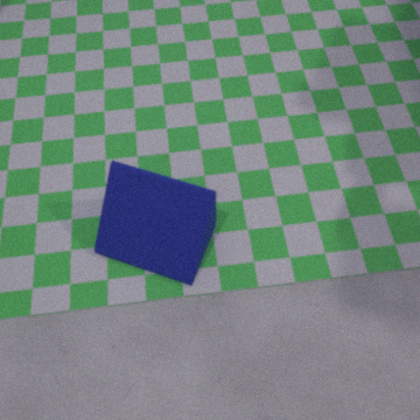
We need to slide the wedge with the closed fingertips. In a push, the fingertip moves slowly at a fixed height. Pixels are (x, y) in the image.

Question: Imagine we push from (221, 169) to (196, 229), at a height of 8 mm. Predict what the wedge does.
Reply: It slides, and turns clockwise by about 25° (seen from above).
